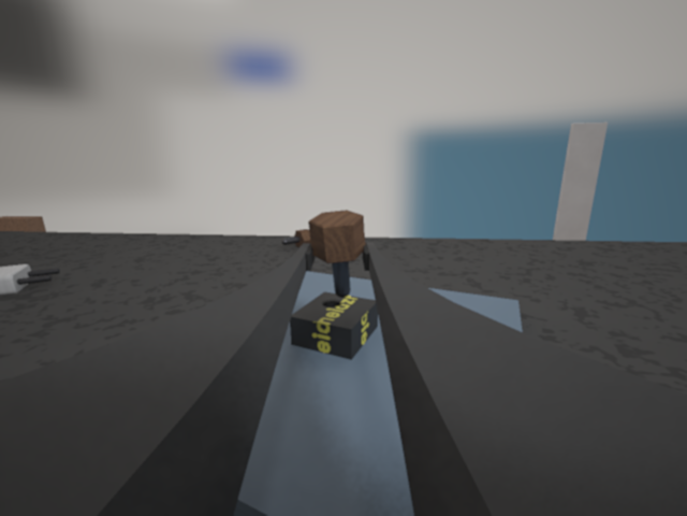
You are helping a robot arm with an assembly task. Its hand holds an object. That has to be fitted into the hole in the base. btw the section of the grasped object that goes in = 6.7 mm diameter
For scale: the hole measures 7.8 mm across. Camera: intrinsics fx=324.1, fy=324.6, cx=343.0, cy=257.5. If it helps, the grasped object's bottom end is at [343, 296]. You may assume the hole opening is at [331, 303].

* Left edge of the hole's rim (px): [322, 303]
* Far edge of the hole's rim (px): [332, 299]
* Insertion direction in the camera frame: [0.01, 0.96, 0.26]
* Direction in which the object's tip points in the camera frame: [0.08, 0.91, 0.42]
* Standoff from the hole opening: 7 mm
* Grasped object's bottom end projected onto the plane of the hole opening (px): [343, 311]

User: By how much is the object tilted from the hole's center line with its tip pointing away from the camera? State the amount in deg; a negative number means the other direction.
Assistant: 9

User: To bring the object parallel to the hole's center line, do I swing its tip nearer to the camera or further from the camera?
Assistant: Nearer

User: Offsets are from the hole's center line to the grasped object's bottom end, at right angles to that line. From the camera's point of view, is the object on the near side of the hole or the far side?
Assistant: The near side.

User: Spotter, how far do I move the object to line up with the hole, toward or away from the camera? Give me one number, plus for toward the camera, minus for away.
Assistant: -9 mm

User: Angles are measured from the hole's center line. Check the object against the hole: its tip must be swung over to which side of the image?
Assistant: Left

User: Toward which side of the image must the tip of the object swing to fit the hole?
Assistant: Left
